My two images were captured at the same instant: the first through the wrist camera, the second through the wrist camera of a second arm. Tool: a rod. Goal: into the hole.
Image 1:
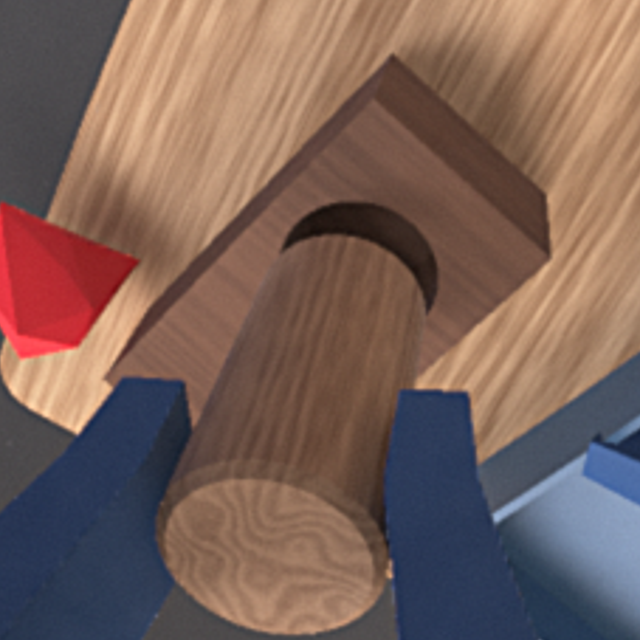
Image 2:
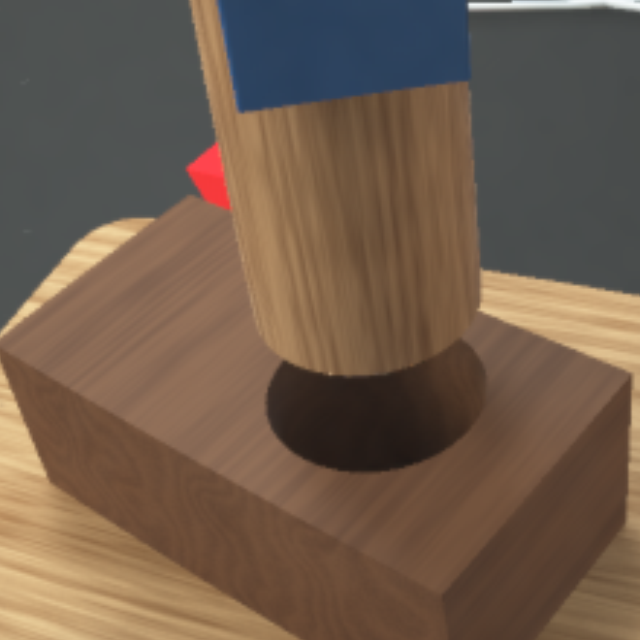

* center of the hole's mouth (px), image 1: [357, 275]
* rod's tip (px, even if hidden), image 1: [342, 306]
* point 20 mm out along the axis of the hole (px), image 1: [343, 325]
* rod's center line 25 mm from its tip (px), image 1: [321, 378]
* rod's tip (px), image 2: [369, 307]
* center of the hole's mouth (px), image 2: [375, 390]
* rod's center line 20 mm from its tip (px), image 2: [351, 185]
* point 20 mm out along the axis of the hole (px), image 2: [359, 280]
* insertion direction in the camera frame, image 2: [0.02, 0.73, 0.68]
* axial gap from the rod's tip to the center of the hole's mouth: 15 mm
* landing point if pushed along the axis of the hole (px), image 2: [380, 385]
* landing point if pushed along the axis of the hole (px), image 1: [353, 271]
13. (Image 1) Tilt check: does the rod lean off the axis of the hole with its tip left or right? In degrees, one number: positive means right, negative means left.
0.0
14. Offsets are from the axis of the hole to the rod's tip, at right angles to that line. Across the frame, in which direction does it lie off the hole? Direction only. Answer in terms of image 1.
left
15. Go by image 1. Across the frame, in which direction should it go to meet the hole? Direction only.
right
